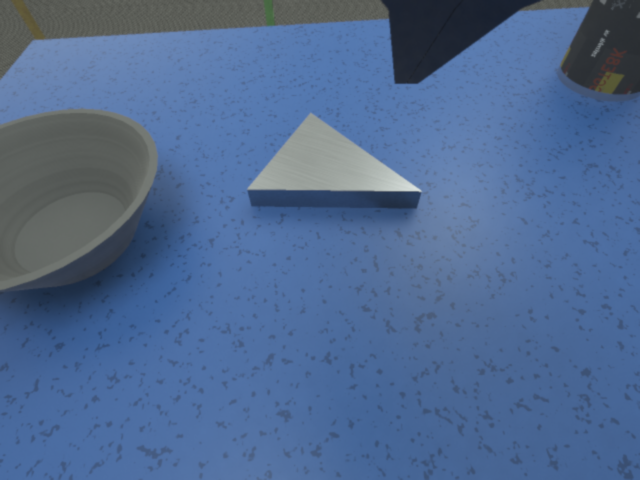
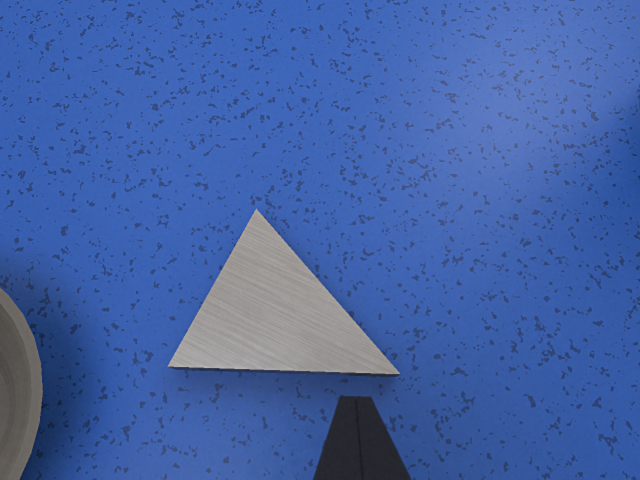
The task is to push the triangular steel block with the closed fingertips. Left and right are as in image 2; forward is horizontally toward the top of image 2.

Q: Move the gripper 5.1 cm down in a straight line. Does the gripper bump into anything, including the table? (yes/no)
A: no
